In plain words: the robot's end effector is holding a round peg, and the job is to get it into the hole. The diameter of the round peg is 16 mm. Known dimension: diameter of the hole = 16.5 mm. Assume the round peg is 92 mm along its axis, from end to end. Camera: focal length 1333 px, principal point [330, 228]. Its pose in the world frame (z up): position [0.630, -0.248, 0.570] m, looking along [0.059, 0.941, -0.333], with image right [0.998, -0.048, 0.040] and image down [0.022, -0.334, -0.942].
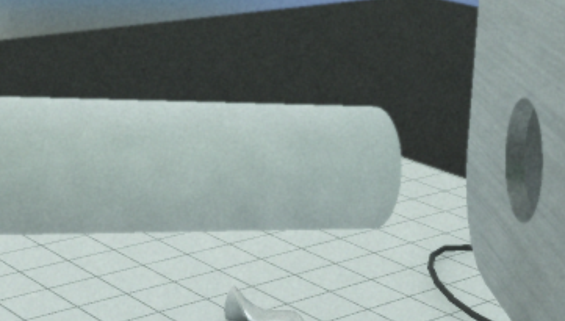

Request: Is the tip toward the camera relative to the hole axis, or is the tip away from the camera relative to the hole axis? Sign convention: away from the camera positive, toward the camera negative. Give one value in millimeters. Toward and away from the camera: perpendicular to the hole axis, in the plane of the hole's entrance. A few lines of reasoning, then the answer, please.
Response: Tip at [372, 167], hole at [523, 160]
Gap along the axis ≈ 19.6 mm
Pushed straight in, it lands at [516, 167]
Its miss has a component of 6.4 px away from the camera
Scale that way ≈ 2.24 px/mm
Offset = 6.4 / 2.24 = 2.9 mm
So: 2.9
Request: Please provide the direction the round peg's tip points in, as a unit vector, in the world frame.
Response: [0.93, 0.36, -0.09]
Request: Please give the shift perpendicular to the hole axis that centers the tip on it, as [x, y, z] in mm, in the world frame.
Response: [0.3, -2.5, 1.6]
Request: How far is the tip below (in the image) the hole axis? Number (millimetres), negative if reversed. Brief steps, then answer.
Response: Tip at [372, 167], hole at [523, 160]
Gap along the axis ≈ 19.6 mm
Pushed straight in, it lands at [516, 167]
Its miss has a component of 6.2 px down in the image
Scale that way ≈ 7.57 px/mm
Offset = 6.2 / 7.57 = 0.8 mm
So: 0.8
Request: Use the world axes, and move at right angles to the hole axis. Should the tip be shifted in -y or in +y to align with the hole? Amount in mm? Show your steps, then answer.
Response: Move down in the image ≈ -0.8 mm, along [0.03, -0.29, -0.96]
Move away from the camera ≈ -2.9 mm, along [-0.10, 0.95, -0.29]
y: -0.8 × -0.29 + -2.9 × 0.95 = -2.5 mm
So: -y, 2.5 mm
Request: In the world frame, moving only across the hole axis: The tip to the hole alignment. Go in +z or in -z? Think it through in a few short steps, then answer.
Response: Move down in the image ≈ -0.8 mm, along [0.03, -0.29, -0.96]
Move away from the camera ≈ -2.9 mm, along [-0.10, 0.95, -0.29]
z: -0.8 × -0.96 + -2.9 × -0.29 = 1.6 mm
So: +z
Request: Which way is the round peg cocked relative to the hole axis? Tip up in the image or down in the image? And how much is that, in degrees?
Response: Down, 1 degree
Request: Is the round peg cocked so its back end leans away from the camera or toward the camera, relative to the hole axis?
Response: Toward
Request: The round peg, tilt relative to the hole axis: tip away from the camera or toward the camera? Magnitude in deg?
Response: Away, 16 degrees
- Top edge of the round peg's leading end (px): [373, 107]
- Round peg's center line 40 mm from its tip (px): [71, 166]
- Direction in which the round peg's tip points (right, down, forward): [0.90, -0.02, 0.43]
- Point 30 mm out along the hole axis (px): [296, 162]
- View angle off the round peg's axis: 63 degrees
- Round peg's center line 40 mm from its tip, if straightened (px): [61, 169]
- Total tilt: 16 degrees
